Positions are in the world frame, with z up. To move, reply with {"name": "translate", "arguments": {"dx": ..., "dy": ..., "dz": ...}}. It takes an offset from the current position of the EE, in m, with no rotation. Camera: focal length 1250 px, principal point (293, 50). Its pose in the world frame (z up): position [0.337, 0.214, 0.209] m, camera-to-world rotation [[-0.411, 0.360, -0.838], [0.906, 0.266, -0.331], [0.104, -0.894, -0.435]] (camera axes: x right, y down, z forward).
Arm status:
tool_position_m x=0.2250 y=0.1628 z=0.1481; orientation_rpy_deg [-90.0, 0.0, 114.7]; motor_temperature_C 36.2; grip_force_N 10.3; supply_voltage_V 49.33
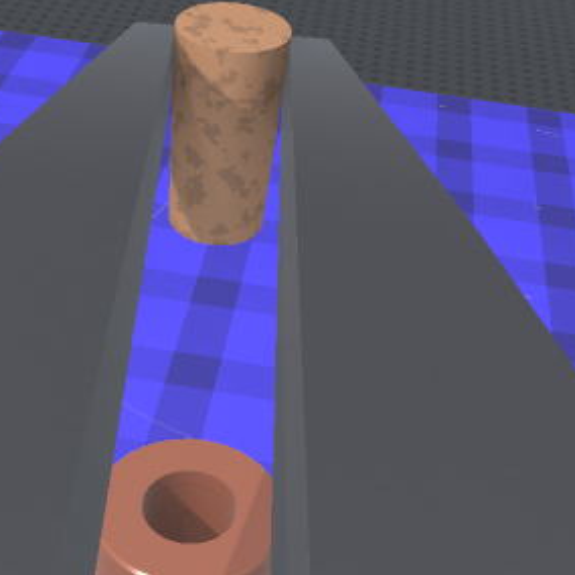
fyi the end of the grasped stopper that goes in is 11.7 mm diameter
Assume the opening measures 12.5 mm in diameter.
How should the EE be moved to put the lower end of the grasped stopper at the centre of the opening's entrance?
{"name": "translate", "arguments": {"dx": 0.0000, "dy": 0.0000, "dz": -0.0449}}
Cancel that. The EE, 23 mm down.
{"name": "translate", "arguments": {"dx": 0.0000, "dy": 0.0000, "dz": -0.0230}}
